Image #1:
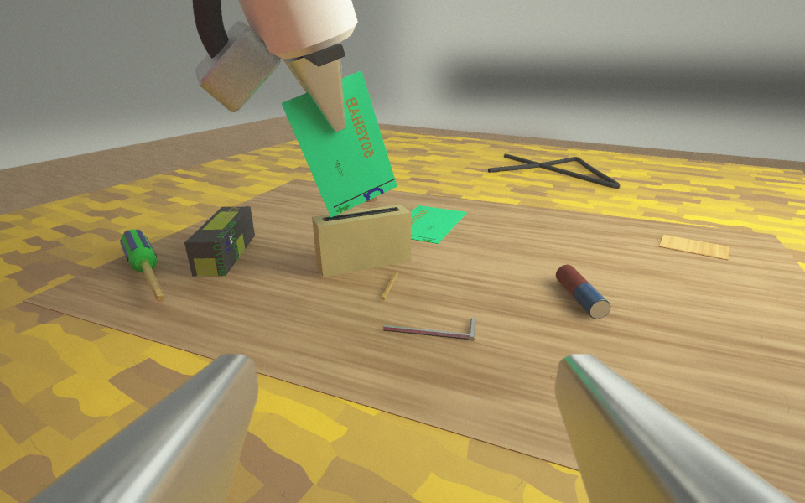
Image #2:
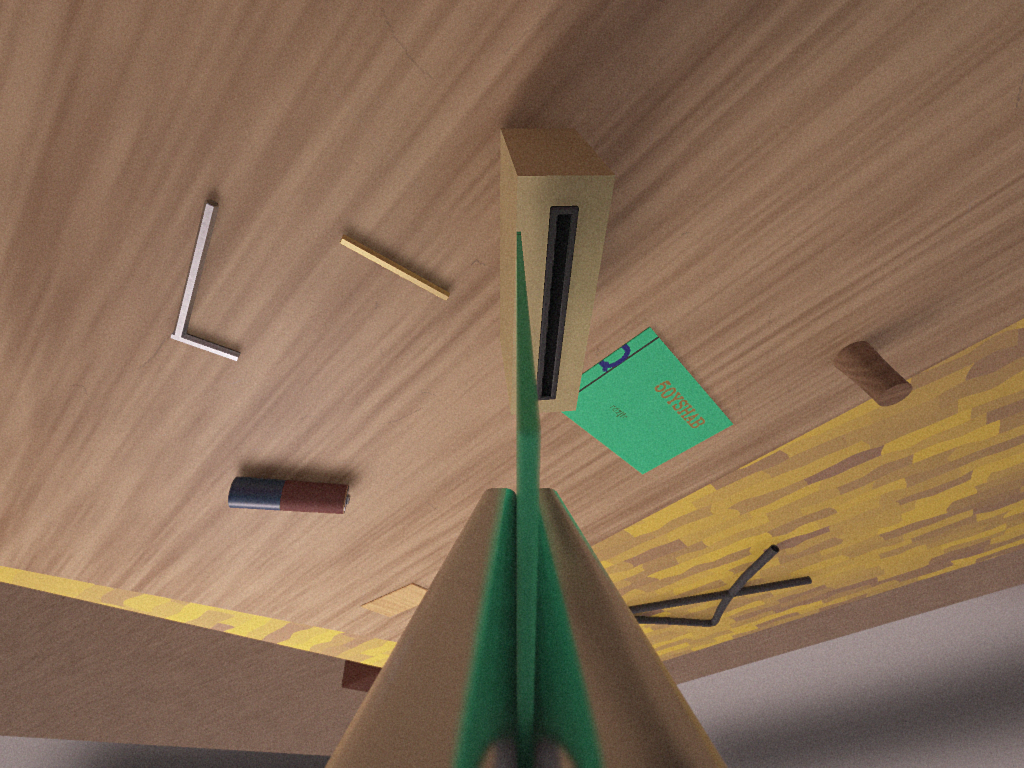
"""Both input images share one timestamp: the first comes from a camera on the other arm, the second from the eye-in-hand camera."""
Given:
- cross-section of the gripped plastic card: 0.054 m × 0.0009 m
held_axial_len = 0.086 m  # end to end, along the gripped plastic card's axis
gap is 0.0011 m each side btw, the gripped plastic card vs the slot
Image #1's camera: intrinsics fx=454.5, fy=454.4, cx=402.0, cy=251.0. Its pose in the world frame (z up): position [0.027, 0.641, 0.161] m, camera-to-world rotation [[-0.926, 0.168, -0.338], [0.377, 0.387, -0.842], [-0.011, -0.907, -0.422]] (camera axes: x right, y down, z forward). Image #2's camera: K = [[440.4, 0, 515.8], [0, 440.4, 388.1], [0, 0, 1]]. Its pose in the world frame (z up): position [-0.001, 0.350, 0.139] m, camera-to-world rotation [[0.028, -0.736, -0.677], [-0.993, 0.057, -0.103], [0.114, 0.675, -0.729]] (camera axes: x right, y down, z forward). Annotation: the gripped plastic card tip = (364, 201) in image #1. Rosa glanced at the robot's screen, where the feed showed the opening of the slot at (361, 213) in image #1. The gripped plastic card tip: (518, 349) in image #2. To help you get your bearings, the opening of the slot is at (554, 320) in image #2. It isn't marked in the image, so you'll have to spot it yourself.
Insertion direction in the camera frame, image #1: [0.01, 0.91, 0.42]
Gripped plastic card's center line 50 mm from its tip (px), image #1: (341, 139)
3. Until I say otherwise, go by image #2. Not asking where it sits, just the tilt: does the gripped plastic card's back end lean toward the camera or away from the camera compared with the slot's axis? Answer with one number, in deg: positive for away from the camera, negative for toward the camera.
-19
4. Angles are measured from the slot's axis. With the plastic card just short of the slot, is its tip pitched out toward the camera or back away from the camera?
Back away from the camera
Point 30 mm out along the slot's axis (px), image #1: (359, 174)
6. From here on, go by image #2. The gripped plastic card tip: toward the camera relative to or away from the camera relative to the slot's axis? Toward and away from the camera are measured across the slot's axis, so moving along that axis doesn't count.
Toward
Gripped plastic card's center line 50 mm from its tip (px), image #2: (519, 470)
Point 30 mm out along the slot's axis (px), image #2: (578, 398)
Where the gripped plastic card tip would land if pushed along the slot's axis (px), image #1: (365, 218)
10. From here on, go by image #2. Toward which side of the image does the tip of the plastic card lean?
Right
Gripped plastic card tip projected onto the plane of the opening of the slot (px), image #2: (512, 319)
